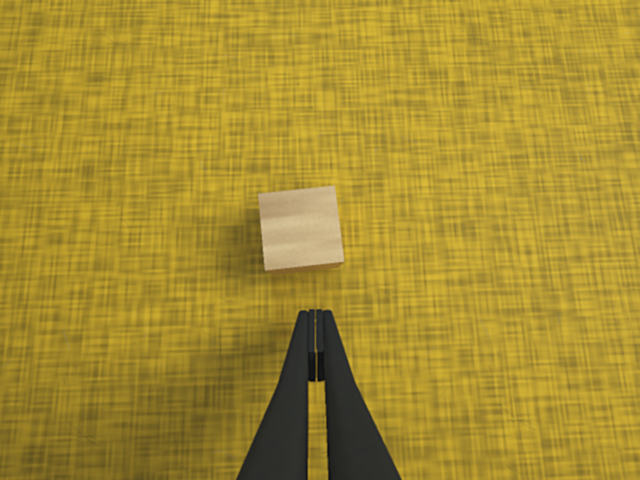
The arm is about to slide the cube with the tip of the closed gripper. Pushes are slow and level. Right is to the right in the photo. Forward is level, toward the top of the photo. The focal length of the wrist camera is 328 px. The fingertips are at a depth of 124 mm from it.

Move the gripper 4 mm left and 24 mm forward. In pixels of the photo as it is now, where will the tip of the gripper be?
(306, 260)

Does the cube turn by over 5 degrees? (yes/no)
no
